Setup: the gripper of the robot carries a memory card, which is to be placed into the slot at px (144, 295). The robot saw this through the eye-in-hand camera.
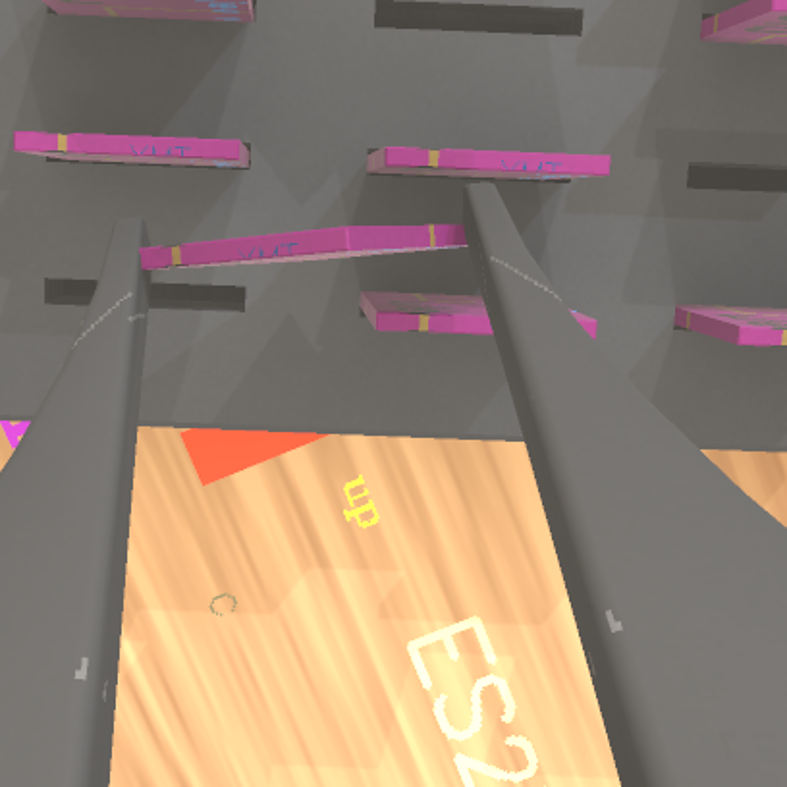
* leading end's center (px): [400, 243]
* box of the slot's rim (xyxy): [44, 278, 245, 312]
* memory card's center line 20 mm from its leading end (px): [305, 247]
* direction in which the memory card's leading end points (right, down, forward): [0.55, -0.11, 0.83]
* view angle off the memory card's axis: 28 degrees
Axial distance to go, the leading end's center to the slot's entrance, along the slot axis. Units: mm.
Can't tell exactly when looking along the axis: about 5 to 20 mm. A side view would help.
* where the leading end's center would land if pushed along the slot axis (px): [391, 239]
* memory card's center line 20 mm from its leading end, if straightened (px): [420, 251]
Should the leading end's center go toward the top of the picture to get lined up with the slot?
no
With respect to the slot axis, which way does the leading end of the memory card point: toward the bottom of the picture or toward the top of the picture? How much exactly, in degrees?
1 degree down
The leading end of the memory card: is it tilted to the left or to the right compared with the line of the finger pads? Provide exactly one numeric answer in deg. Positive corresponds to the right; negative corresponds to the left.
33
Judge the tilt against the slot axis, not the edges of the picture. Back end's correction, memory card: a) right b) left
a
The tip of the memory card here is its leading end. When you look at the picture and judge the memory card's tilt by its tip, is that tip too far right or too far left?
The tip is too far right.
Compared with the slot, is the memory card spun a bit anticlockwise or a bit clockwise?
anticlockwise
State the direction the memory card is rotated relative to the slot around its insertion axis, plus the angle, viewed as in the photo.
counterclockwise, 8°
